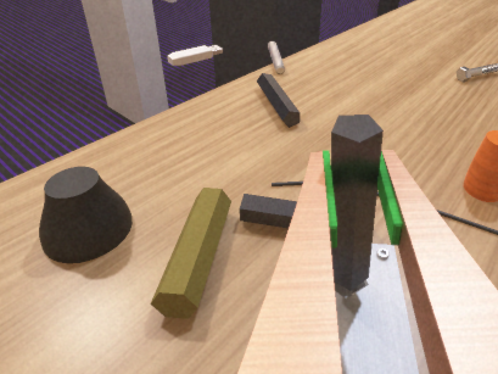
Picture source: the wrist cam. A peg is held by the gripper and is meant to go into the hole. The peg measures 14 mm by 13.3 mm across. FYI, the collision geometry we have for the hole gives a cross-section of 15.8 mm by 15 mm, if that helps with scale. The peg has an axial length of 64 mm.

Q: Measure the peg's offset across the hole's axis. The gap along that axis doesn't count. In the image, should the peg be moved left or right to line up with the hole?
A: Left
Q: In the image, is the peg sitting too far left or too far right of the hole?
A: Right
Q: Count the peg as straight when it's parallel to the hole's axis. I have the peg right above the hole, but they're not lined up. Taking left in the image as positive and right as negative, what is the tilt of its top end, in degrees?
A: 4.5°
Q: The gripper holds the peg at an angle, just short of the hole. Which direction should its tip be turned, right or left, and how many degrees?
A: Left, 4.5 degrees
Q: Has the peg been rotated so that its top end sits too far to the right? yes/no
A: no
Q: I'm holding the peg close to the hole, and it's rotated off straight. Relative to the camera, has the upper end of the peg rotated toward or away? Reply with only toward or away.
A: toward
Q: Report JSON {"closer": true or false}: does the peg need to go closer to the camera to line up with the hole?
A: {"closer": false}
